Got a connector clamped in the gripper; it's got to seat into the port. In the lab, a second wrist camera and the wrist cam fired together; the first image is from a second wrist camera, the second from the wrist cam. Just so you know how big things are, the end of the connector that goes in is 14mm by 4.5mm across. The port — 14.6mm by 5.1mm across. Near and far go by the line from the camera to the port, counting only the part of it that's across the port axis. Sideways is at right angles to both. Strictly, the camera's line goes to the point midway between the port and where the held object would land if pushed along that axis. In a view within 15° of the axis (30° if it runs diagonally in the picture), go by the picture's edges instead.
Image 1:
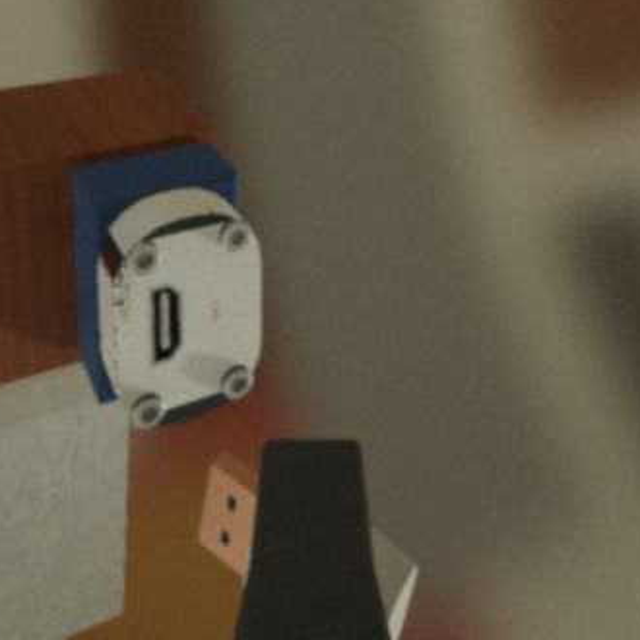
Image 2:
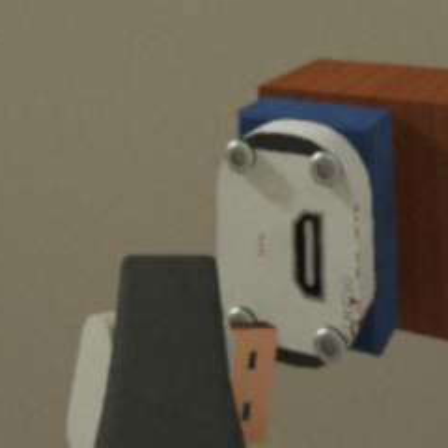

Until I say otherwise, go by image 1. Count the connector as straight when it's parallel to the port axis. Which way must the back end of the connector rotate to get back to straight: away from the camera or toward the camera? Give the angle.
Toward the camera, 25°
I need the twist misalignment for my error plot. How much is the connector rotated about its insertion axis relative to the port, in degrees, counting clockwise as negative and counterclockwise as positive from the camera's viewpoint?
-2°
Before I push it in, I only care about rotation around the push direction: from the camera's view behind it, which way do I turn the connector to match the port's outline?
Counterclockwise
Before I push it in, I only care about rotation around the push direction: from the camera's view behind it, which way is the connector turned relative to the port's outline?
Clockwise
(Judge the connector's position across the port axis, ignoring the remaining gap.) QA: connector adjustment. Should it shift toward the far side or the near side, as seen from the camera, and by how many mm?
Far side, 4.4 mm
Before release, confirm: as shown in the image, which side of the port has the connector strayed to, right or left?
Left
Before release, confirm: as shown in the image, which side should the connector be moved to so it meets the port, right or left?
Right
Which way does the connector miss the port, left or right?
left
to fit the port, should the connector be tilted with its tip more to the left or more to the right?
right
